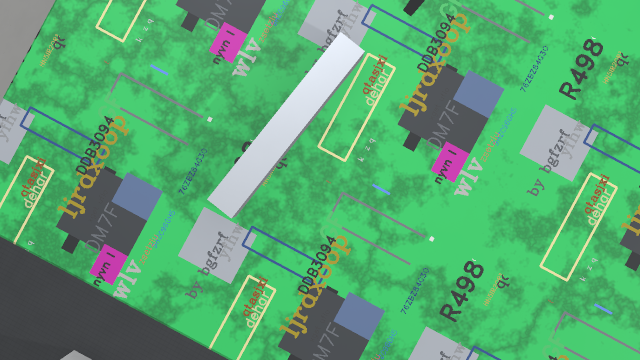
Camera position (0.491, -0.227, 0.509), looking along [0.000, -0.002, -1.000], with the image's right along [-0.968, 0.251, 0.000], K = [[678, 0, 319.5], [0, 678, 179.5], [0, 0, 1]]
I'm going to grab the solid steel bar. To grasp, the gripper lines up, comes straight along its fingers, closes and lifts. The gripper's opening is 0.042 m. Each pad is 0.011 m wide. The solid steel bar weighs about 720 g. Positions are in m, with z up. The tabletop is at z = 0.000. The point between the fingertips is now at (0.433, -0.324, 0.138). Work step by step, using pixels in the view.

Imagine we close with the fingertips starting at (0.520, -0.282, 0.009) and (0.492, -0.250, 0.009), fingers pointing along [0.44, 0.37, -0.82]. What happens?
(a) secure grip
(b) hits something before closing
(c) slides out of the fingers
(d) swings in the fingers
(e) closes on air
Open fingertips: (262, 118) and (309, 151)
Their height above the table: 0.009 m
Way in: clear.
The fingers overlap it by 0.027 m from their tips.
Width at the pads: 0.022 m
Once gripped, the pads press on it head-on.
Weight: about 720 g
Center of mass: (286, 126)
The pads can hold that.
Answer: a
